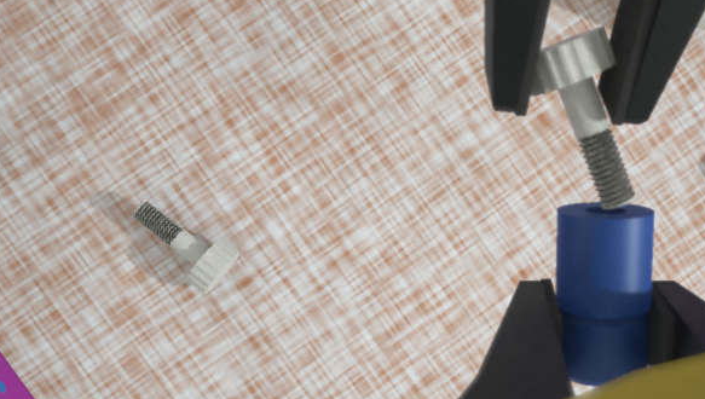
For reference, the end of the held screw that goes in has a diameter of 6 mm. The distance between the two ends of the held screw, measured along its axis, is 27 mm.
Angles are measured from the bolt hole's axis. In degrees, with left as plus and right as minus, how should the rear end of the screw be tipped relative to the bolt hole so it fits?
-21.4°
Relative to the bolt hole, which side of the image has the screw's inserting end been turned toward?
Right
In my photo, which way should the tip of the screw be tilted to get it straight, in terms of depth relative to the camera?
Toward the camera
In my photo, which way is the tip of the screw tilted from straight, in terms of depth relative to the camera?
Away from the camera
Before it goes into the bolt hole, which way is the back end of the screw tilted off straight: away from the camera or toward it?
The back end is tilted 4.1° toward the camera.
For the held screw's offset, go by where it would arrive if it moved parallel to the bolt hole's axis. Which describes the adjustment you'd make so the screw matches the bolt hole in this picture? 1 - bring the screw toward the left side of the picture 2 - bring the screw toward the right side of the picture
1
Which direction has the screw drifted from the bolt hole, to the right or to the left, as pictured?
It has drifted to the right.
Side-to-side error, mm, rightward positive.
2 mm
